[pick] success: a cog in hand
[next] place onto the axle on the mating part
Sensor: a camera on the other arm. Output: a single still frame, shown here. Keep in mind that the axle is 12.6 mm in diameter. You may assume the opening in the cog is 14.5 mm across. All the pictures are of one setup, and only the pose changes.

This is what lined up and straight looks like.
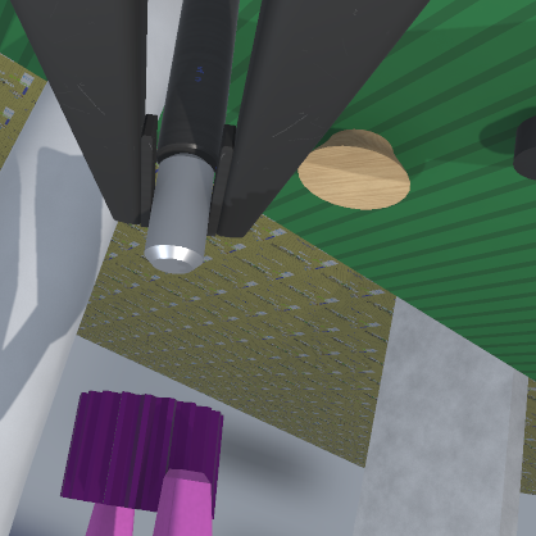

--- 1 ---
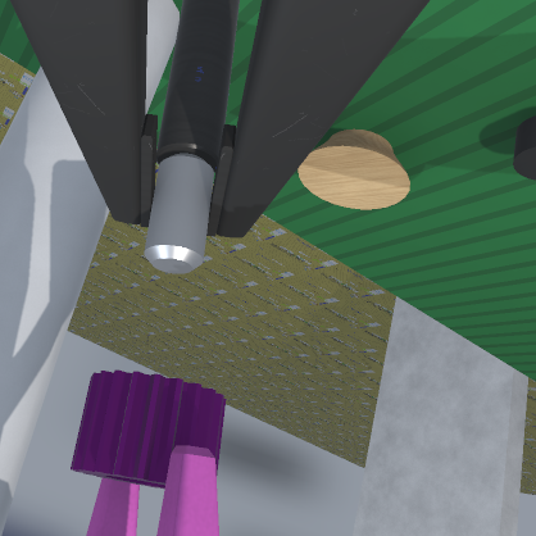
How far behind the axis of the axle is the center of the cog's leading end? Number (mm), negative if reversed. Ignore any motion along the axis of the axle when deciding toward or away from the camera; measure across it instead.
5

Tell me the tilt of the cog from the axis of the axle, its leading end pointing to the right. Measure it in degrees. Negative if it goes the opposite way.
2
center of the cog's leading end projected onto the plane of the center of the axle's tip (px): (174, 275)
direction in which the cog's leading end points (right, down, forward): [0.16, -0.88, 0.44]

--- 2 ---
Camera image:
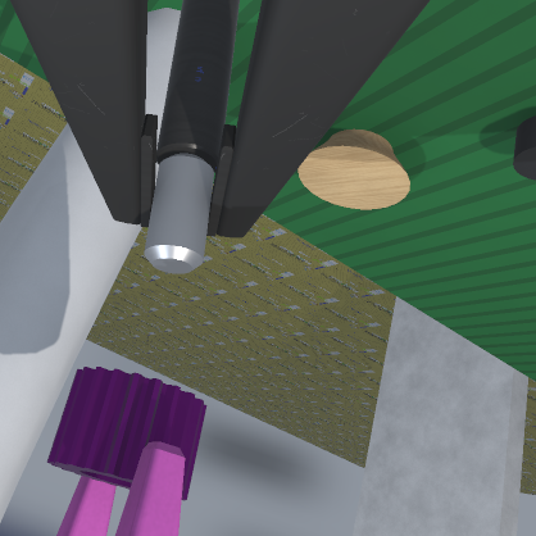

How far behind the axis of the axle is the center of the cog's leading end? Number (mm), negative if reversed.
7

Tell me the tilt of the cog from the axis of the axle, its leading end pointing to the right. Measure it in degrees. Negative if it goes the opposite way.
6
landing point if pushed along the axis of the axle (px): (158, 275)
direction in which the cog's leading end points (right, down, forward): [0.24, -0.85, 0.46]

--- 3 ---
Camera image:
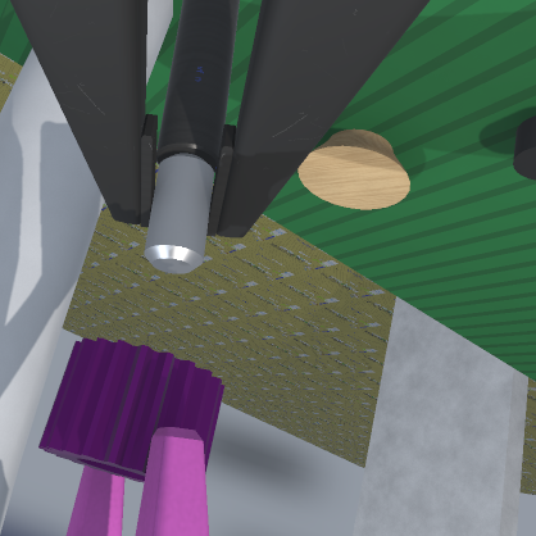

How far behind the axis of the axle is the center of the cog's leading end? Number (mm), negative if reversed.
-11

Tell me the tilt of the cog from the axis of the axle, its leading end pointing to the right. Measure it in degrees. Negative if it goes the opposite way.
7
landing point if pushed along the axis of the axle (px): (167, 244)
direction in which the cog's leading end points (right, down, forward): [0.25, -0.86, 0.45]

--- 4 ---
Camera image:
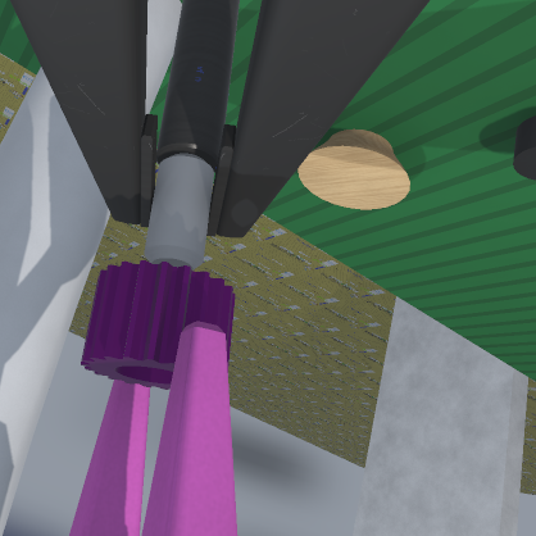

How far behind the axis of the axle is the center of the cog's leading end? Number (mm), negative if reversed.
-4

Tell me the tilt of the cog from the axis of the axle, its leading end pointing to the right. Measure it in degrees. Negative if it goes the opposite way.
0
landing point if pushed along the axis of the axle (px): (170, 258)
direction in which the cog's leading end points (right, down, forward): [0.13, -0.90, 0.42]

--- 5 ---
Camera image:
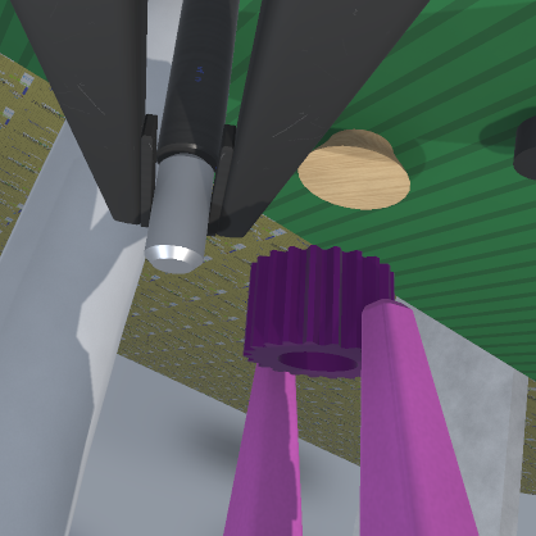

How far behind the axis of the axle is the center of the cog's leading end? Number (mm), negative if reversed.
-4

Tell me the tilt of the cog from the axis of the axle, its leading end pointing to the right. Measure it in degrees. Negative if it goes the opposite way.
0
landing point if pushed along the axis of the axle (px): (319, 273)
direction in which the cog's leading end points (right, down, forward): [0.13, -0.90, 0.42]

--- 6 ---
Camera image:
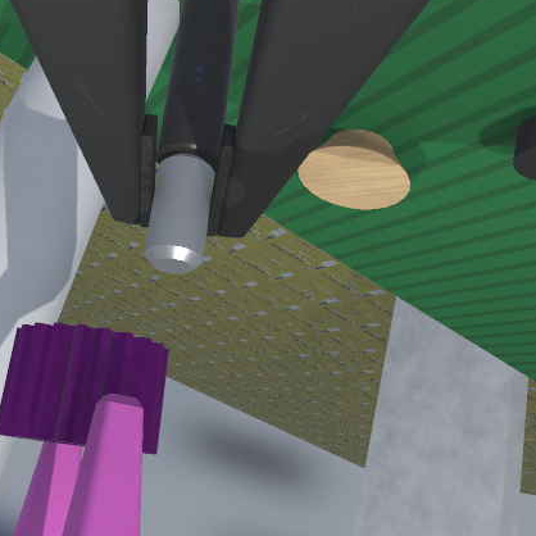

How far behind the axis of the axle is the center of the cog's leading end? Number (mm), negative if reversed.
-9

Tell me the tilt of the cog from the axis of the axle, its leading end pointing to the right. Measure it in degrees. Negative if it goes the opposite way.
-1
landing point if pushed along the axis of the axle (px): (114, 239)
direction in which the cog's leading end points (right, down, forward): [0.11, -0.92, 0.38]

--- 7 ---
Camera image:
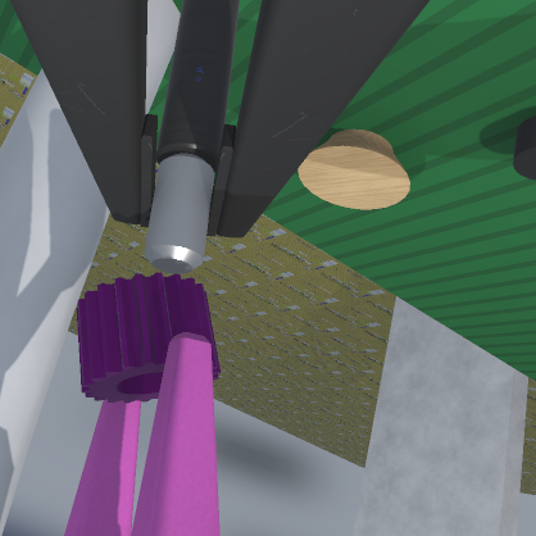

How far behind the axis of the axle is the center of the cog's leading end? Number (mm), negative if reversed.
4

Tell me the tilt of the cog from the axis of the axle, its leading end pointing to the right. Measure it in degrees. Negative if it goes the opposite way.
-15
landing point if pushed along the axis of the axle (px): (147, 269)
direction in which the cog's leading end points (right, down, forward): [-0.14, -0.86, 0.50]
